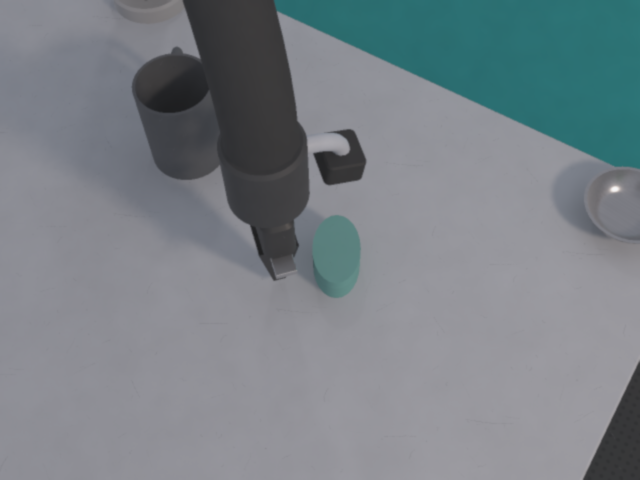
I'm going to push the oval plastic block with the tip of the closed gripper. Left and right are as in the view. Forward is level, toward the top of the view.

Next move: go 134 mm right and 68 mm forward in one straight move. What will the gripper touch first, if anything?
The oval plastic block
